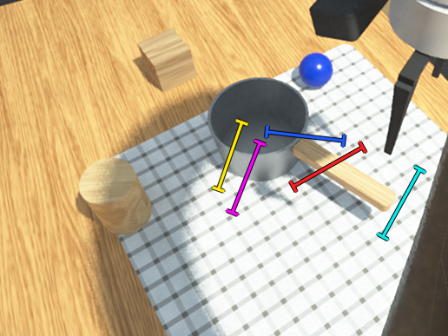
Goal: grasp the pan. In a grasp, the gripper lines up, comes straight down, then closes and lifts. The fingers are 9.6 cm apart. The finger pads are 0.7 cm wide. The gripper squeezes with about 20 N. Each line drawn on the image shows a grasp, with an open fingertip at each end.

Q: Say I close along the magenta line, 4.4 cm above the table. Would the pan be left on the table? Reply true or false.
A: false
